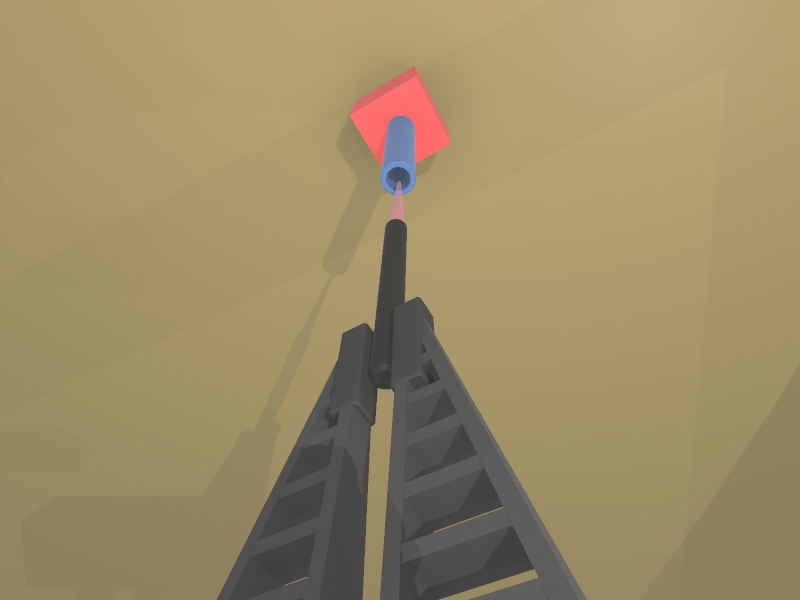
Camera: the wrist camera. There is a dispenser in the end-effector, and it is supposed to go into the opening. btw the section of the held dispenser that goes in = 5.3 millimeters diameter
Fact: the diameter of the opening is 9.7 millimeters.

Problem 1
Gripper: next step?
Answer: It's lined up and straight, so slide it straight in.

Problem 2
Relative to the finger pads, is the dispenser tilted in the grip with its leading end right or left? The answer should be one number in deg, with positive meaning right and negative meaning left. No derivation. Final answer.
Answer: 0.7

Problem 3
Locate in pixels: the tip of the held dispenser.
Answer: [399, 182]

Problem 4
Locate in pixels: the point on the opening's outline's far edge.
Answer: [397, 190]

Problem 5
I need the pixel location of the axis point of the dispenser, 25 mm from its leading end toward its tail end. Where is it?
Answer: [397, 207]

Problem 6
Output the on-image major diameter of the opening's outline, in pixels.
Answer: 25

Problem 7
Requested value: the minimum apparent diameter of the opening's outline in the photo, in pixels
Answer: 23

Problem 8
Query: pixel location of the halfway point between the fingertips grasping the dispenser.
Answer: [387, 325]

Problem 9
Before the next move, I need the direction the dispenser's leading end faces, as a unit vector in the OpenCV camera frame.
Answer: [0.01, -0.54, 0.84]

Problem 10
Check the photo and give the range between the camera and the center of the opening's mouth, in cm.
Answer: 22.6 cm

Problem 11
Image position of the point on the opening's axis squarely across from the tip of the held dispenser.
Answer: [398, 180]

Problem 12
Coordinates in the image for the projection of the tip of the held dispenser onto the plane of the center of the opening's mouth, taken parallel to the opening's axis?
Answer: [399, 180]

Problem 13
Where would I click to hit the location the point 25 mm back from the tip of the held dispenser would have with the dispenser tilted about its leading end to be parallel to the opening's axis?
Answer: [398, 206]
